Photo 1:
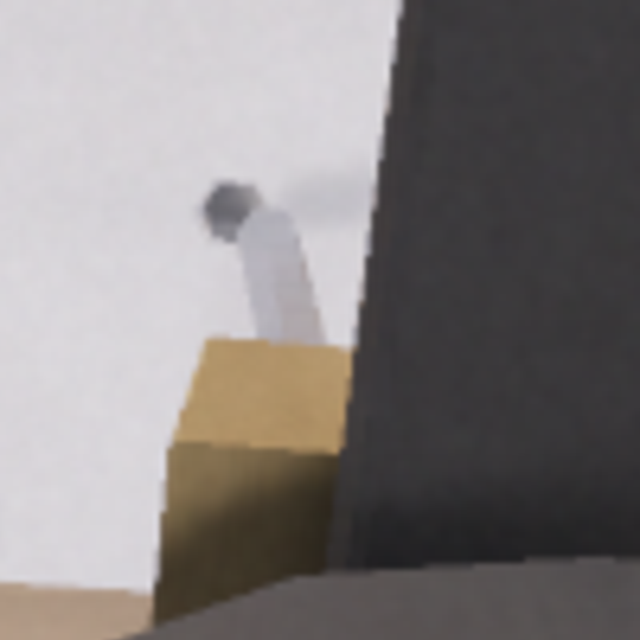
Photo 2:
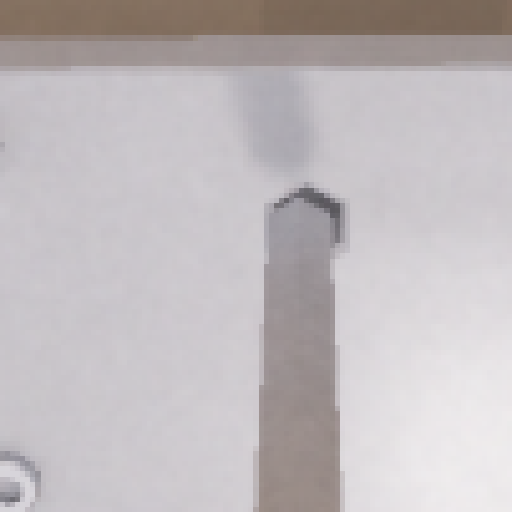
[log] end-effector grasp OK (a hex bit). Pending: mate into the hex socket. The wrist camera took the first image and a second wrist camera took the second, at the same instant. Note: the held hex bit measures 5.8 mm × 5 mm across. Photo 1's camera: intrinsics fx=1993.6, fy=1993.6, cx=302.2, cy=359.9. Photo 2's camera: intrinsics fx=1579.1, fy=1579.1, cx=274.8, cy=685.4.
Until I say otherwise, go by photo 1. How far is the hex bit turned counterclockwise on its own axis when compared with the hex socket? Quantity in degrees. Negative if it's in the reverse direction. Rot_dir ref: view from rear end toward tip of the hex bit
+1
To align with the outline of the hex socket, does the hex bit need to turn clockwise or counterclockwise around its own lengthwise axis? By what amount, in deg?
1° clockwise
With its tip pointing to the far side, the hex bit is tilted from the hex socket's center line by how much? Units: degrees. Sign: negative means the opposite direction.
0
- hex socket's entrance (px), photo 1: [235, 215]
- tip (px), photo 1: [267, 233]
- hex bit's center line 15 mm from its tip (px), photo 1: [281, 291]
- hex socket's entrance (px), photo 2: [307, 226]
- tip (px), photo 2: [298, 230]
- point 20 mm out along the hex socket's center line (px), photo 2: [308, 334]
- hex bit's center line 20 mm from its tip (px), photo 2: [298, 345]
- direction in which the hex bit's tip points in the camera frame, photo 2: [0.01, -0.62, 0.78]
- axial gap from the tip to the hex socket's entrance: 6.6 mm
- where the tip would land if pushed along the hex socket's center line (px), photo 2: [298, 198]
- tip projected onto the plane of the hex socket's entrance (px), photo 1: [261, 210]
